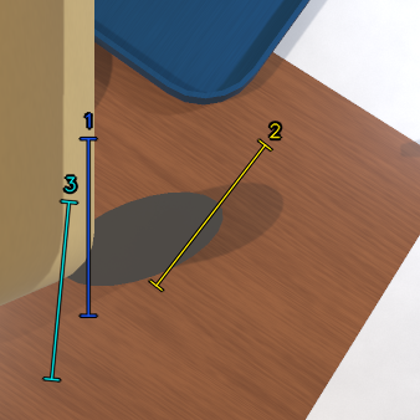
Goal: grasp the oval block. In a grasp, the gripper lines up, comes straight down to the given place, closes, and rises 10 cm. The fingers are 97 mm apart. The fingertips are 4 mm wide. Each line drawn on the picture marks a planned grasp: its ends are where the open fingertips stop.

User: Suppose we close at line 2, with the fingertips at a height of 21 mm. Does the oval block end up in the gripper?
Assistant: No.
